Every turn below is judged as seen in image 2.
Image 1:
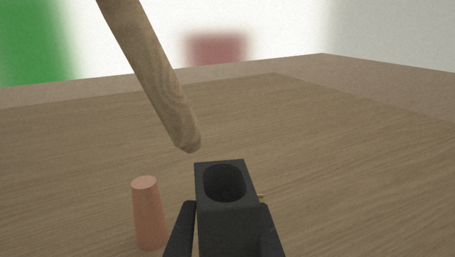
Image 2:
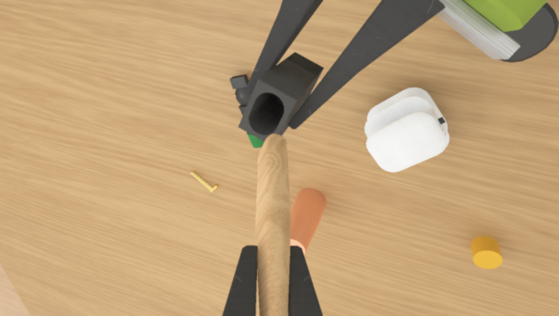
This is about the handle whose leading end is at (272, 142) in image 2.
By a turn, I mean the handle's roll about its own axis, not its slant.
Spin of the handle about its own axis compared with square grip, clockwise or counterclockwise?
clockwise
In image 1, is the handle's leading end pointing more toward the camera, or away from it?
away
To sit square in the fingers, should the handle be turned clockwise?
no
